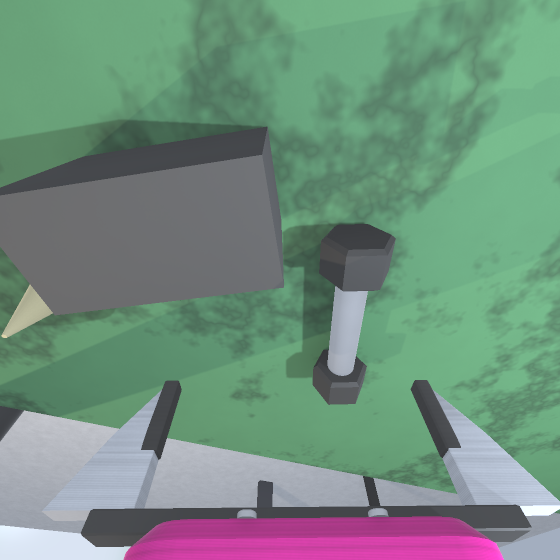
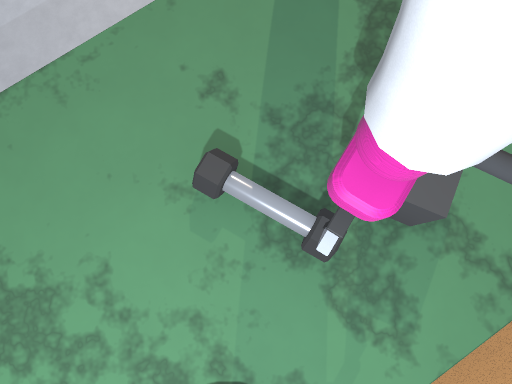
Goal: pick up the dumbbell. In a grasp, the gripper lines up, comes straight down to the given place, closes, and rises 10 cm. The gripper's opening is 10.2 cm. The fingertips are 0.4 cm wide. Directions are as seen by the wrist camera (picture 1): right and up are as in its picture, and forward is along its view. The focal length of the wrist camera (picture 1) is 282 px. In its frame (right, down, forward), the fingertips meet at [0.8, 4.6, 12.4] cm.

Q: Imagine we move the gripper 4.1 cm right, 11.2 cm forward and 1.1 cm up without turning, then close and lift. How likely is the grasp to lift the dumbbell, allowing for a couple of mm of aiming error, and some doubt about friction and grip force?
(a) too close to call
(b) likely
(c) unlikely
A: b

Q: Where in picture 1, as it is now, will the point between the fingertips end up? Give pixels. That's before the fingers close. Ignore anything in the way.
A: [337, 321]

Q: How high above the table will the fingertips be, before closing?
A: 1.8 cm

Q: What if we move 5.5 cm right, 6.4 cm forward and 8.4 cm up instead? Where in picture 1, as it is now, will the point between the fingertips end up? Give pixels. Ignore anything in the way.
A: [373, 223]

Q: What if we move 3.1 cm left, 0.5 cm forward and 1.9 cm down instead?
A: [229, 422]
